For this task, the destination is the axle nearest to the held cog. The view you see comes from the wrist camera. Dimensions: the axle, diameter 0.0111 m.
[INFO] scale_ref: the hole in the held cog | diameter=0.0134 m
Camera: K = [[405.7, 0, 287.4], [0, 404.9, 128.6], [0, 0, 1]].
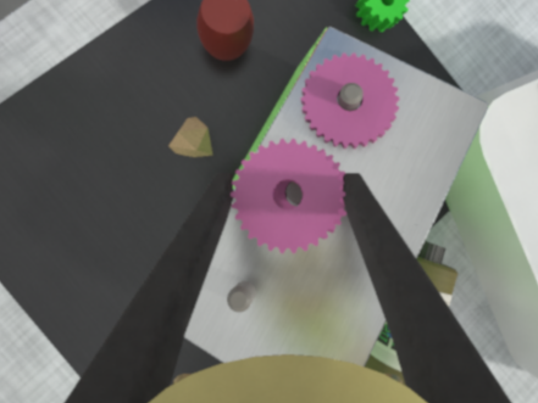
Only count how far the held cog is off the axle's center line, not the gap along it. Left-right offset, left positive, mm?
5 mm
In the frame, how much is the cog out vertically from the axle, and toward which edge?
2 mm, toward the bottom edge
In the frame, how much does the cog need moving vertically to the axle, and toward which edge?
2 mm, toward the top edge
